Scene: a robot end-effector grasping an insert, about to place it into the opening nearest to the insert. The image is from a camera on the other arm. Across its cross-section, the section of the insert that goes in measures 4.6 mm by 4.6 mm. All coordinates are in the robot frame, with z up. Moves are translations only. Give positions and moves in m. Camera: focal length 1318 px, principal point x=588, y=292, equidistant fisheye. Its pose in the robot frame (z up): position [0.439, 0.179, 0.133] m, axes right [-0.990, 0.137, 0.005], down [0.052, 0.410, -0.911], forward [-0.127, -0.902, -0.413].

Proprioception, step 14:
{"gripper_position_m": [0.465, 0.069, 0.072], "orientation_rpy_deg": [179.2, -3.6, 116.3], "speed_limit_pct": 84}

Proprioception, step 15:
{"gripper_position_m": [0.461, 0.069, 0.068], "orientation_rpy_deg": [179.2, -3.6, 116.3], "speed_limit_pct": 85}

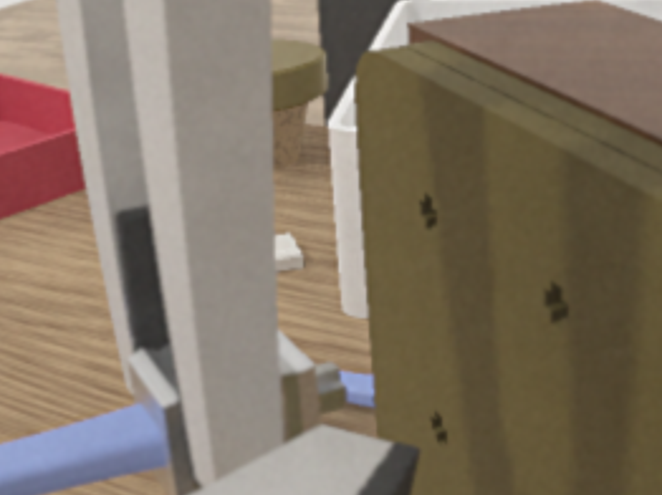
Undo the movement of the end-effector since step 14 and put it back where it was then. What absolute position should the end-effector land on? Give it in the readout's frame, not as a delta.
[0.465, 0.069, 0.072]
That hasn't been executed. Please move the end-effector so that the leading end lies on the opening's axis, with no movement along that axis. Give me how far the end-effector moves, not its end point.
[0.000, 0.000, 0.003]
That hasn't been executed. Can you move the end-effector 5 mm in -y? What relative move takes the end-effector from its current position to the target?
[0.000, -0.005, 0.000]
